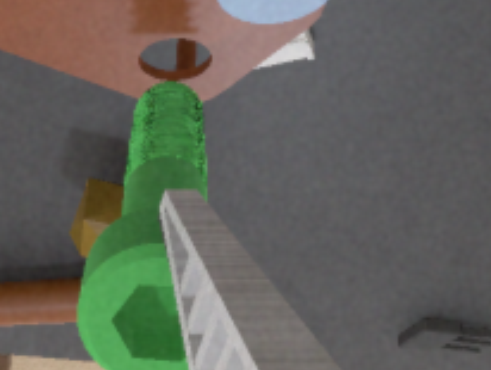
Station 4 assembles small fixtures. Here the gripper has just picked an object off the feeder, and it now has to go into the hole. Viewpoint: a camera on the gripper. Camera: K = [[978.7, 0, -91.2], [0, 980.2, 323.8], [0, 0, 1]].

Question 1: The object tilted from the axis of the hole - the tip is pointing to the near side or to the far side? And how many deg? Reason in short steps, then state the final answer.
If it were straight, the object would be seen about 58° from end-on
It's seen about 17° from end-on
Its rear end leans 58 - 17 = 41° to the near side, so its tip points to the far side
Final answer: 41° to the far side
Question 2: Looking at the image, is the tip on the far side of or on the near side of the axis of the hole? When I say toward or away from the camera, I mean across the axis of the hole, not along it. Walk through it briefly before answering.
Tip at (168, 112), hole at (174, 60)
Gap along the axis ≈ 11.9 mm
Pushed straight in, it lands at (170, 70)
Its miss has a component of 10.0 px to the far side
Scale that way ≈ 2.46 px/mm
Offset = 10.0 / 2.46 = 4.1 mm
Final answer: far side
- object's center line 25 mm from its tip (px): (167, 147)
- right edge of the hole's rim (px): (212, 59)
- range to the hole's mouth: 25.0 cm
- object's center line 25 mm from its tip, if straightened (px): (163, 206)
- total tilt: 41°
